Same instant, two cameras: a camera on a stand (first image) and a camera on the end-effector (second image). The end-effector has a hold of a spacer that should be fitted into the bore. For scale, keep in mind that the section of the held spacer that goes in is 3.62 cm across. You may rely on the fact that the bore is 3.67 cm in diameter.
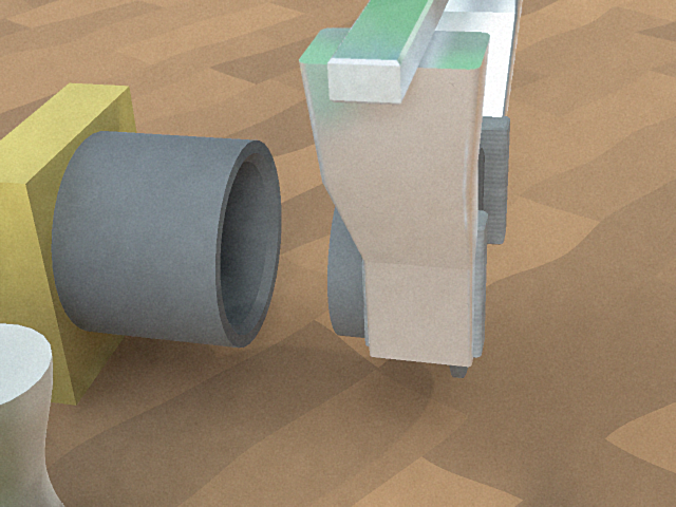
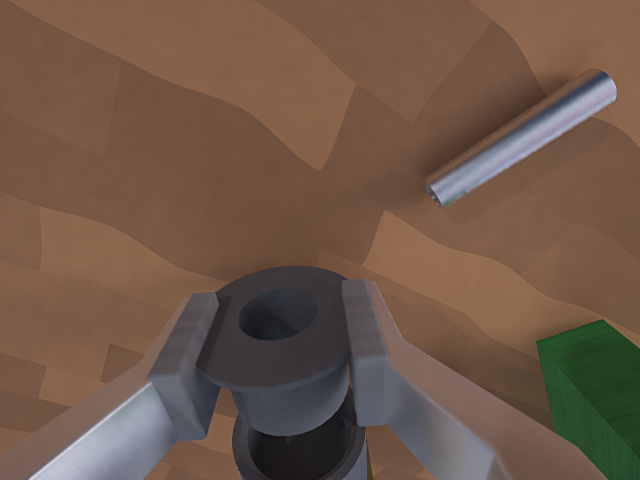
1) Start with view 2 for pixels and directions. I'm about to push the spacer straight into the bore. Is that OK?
Yes. It's lined up and straight, so guide it straight in.
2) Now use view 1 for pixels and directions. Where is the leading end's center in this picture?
(347, 252)
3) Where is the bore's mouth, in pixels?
(251, 244)
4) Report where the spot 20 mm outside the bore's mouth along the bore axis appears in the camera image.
(338, 251)
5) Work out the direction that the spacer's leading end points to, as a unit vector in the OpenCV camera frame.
[-0.97, -0.08, 0.22]
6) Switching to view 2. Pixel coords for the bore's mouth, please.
(298, 422)
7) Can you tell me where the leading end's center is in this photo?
(291, 379)
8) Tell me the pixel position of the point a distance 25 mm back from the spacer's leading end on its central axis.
(279, 318)
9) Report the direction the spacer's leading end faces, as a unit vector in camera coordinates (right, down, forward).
[0.09, 0.88, 0.47]
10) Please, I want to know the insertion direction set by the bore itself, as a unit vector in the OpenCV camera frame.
[0.09, 0.88, 0.47]
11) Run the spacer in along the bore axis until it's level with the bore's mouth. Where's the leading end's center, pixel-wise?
(299, 422)
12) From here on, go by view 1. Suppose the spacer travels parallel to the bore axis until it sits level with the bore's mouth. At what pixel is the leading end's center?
(251, 244)
